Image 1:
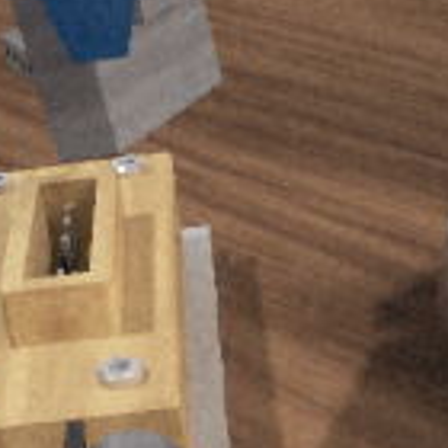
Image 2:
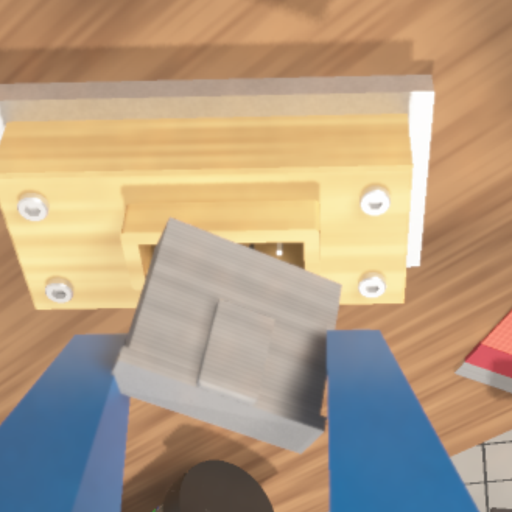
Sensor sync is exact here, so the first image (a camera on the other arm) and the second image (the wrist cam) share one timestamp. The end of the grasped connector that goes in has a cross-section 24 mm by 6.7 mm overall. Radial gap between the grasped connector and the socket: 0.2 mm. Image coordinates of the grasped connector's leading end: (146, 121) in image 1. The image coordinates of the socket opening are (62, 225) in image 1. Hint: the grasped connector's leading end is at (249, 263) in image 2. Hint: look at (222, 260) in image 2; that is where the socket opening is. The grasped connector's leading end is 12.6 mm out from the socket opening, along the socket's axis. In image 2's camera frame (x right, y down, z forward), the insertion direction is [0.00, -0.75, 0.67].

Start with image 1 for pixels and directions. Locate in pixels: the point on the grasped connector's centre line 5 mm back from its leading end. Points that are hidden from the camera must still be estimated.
(133, 73)

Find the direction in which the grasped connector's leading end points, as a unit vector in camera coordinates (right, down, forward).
[0.26, 0.89, 0.38]

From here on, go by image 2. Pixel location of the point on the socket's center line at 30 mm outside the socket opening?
(208, 421)

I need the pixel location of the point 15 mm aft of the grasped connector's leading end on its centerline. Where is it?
(226, 358)

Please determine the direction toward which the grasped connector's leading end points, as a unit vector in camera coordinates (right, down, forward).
[0.15, -0.82, 0.55]

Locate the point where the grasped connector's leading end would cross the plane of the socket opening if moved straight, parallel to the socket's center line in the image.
(253, 201)

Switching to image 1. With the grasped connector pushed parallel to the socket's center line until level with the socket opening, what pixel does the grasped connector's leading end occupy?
(163, 233)

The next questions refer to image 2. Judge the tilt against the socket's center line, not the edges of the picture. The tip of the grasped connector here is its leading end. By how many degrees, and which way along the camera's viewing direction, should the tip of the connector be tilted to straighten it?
8.9° away from the camera

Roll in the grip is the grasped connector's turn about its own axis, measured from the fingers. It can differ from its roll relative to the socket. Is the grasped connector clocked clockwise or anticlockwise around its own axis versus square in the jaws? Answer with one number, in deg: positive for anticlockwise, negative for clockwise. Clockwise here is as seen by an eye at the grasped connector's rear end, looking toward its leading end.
-24.8

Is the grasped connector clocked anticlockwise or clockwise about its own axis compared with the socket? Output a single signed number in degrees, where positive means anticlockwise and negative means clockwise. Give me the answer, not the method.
-25.4

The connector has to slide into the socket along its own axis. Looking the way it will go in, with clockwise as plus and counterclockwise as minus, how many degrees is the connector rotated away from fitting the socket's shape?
+25.4°

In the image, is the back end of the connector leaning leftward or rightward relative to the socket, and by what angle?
Leftward, 7.7°

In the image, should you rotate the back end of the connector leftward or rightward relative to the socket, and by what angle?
Rightward, 7.7°

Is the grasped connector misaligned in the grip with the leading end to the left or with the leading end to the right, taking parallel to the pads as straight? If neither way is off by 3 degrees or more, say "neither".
right

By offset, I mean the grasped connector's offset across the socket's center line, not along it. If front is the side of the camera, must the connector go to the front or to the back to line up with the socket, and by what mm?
To the back, 11.8 mm.

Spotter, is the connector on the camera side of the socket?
Yes
